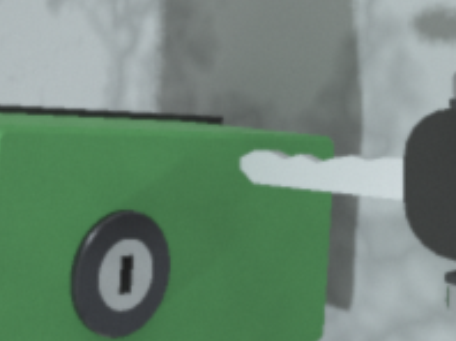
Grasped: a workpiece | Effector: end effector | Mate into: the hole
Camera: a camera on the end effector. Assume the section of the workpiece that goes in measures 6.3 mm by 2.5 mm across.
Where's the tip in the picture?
(244, 162)
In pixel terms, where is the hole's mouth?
(126, 274)
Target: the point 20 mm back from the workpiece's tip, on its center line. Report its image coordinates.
(345, 172)
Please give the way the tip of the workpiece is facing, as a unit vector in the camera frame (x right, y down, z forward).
[-0.69, 0.02, 0.72]
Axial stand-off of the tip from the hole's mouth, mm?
12.0 mm
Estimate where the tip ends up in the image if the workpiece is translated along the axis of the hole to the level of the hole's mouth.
(196, 156)
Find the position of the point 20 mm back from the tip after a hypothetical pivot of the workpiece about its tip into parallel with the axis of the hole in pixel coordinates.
(340, 176)
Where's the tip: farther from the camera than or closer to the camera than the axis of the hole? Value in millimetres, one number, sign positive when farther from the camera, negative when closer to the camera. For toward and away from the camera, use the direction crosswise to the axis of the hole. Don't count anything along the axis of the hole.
11.2
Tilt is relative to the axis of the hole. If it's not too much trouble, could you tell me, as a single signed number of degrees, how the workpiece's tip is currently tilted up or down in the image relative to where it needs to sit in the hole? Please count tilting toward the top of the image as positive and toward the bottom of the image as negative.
-2.5°
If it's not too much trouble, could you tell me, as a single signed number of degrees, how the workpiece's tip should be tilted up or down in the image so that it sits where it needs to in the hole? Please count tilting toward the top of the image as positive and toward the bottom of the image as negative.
+2.5°
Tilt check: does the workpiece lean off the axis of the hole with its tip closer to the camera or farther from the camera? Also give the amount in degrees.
3.2 degrees closer
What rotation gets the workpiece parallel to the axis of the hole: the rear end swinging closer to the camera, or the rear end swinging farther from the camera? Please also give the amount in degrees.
3.2 degrees closer
